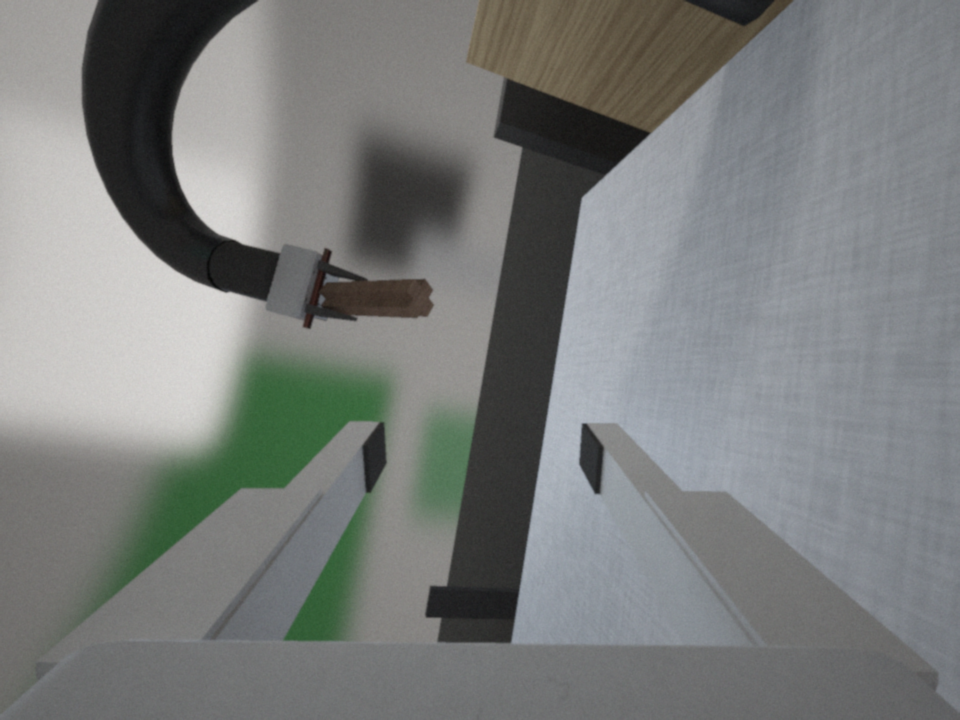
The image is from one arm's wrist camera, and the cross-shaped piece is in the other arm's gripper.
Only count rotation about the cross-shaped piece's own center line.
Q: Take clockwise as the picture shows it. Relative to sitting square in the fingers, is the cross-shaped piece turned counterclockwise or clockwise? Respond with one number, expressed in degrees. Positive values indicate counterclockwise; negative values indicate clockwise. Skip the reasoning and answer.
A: -24

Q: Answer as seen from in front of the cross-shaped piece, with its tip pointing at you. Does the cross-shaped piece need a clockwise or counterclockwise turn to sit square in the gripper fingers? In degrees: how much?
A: 24° counterclockwise

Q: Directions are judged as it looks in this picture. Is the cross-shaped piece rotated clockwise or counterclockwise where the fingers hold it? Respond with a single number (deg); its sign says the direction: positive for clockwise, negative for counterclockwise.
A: 24

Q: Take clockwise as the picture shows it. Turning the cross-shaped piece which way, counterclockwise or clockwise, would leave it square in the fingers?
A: Counterclockwise
